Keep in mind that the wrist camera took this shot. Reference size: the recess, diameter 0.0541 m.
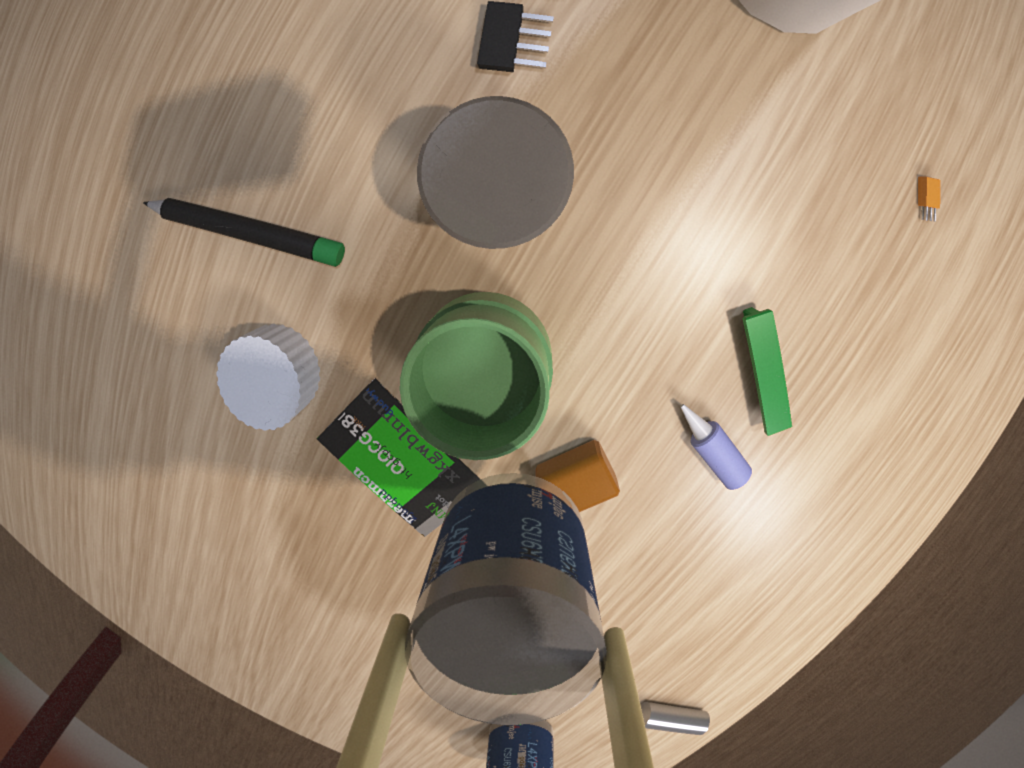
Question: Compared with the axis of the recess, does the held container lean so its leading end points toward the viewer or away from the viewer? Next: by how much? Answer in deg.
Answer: 6 degrees away
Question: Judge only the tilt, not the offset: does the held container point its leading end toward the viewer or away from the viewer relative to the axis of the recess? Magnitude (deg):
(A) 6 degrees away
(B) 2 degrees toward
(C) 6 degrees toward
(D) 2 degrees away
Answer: A
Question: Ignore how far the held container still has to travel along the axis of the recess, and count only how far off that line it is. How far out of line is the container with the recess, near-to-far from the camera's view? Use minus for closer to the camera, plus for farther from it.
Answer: +40 mm
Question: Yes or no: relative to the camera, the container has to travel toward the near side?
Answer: Yes
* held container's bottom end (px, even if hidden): (513, 534)
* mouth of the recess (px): (473, 393)
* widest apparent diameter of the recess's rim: 133 px
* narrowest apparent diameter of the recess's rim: 123 px
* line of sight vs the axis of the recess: 22 degrees
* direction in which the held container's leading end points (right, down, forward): [0.02, -0.23, 0.97]
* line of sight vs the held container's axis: 31 degrees
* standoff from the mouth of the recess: 35 mm
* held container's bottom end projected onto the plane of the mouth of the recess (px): (517, 487)
